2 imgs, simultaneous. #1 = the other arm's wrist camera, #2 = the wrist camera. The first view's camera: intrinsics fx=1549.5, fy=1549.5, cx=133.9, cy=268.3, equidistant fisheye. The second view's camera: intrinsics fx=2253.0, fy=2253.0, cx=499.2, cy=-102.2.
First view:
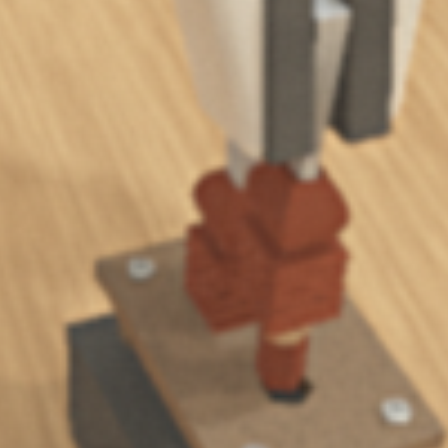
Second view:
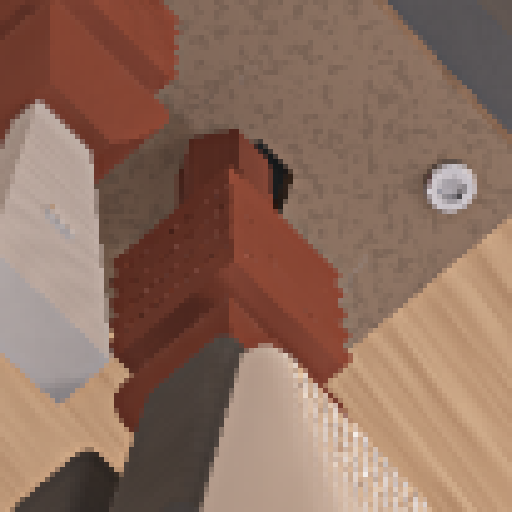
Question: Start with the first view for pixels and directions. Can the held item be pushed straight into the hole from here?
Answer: No. Swing the held item's back end 3° away from the viewer, pivoting on its tip. Move the held item 0.1 cm to the right and 0.2 cm toward the viewer. Then push it straight in.

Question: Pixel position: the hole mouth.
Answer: (287, 386)

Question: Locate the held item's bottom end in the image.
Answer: (279, 374)

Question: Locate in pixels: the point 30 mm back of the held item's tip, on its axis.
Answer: (294, 223)

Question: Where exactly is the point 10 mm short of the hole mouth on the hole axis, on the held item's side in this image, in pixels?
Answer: (293, 337)

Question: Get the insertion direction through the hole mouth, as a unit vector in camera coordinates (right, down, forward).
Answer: [-0.01, 0.74, 0.67]

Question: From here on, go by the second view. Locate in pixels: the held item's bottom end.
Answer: (222, 167)

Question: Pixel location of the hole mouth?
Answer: (244, 185)

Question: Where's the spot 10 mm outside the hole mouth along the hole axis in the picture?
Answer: (247, 241)

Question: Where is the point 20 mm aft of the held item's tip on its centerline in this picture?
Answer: (228, 297)

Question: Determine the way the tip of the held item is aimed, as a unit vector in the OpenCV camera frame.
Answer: [-0.13, -0.34, 0.93]

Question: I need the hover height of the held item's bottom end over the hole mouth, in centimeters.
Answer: 0.0 cm

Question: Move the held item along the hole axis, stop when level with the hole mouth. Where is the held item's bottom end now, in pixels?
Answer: (222, 166)

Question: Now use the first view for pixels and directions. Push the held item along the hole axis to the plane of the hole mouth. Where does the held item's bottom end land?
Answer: (279, 375)
